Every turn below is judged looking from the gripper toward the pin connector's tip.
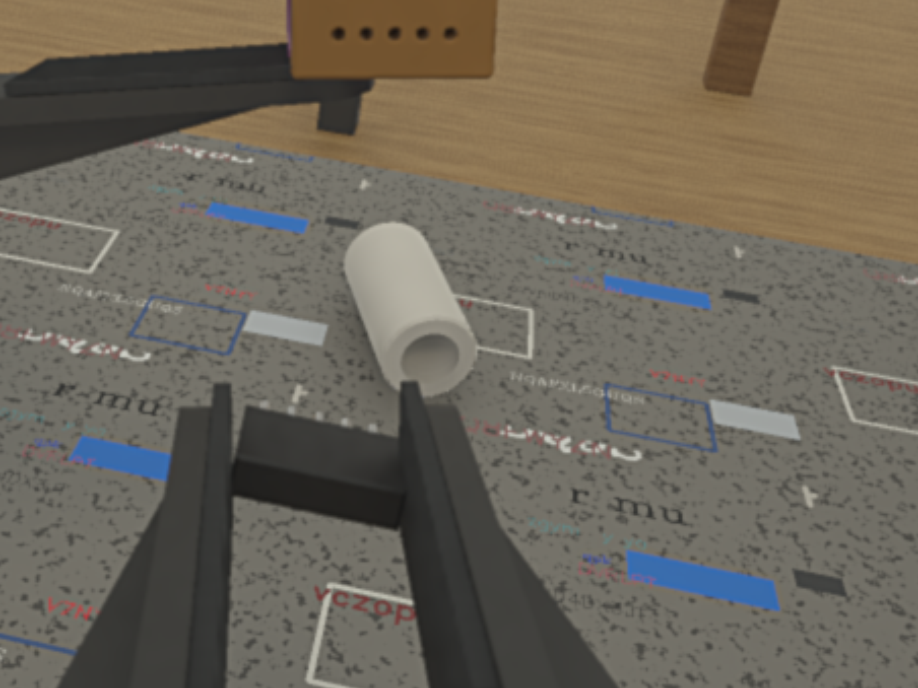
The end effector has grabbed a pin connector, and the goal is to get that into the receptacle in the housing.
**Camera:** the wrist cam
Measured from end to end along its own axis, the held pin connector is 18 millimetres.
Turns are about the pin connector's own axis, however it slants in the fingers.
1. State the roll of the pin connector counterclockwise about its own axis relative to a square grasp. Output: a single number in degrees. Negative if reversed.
-12

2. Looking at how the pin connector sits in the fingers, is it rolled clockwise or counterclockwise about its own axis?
Clockwise
